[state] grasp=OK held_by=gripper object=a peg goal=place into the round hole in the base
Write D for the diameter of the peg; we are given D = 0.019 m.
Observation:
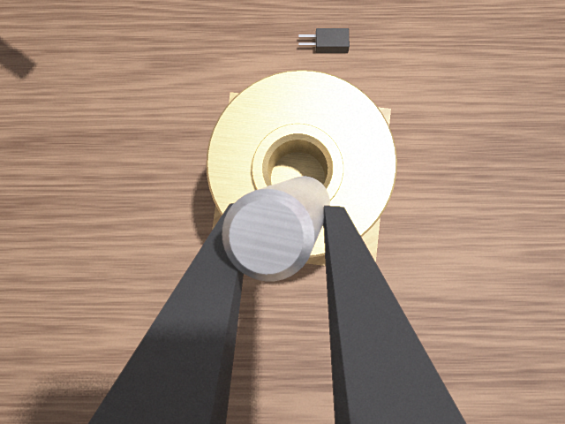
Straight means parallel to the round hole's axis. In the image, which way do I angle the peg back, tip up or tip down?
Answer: Tip down
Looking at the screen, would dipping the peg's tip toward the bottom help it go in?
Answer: Yes
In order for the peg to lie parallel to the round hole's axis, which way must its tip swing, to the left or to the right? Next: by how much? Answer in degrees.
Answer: 6.1° left
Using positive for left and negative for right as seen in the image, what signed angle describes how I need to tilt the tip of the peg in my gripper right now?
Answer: 6.1°
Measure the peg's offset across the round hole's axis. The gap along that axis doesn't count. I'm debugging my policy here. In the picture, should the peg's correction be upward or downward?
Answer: Upward
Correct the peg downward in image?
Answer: No
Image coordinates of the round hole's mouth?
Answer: (297, 168)
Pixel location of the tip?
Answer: (303, 202)
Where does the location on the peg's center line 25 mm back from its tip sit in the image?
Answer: (295, 210)
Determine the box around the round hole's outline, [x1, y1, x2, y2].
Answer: [267, 138, 328, 198]
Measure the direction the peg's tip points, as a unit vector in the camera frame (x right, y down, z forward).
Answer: [0.14, -0.11, 0.98]
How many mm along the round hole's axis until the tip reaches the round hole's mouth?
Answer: Unclear when looking along the axis: about 2 to 21 mm. A side view would settle it.
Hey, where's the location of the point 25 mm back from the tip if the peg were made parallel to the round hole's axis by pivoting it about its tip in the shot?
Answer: (304, 193)
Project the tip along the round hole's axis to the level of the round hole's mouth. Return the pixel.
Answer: (303, 205)
